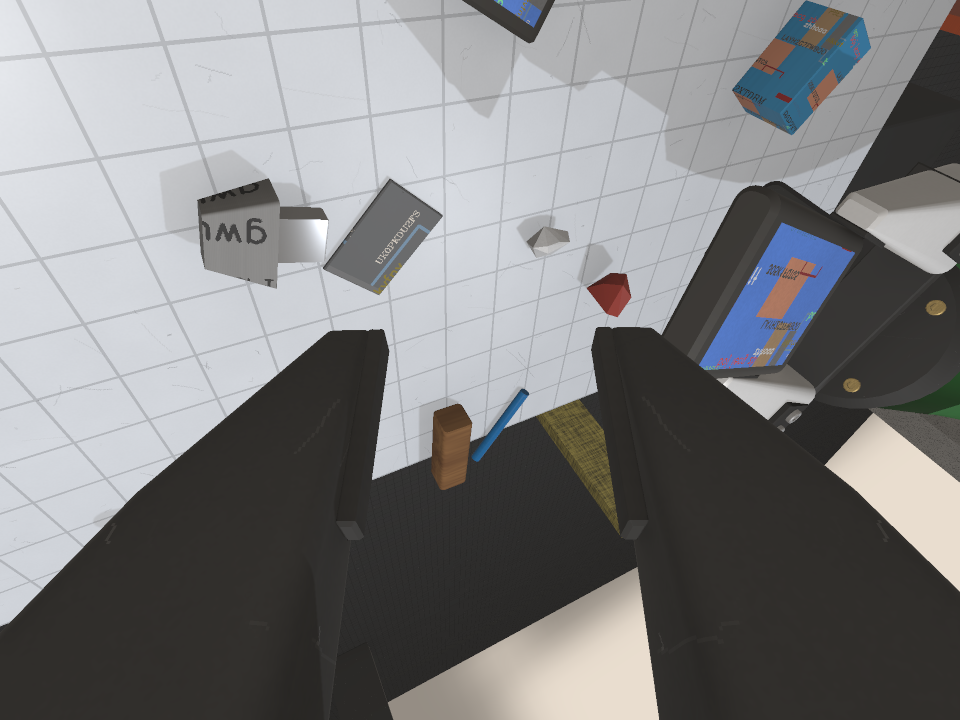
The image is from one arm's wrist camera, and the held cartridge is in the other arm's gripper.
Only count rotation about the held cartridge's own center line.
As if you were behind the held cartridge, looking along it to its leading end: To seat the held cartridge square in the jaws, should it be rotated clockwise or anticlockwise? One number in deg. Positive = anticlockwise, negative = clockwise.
10
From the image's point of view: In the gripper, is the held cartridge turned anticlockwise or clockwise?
anticlockwise
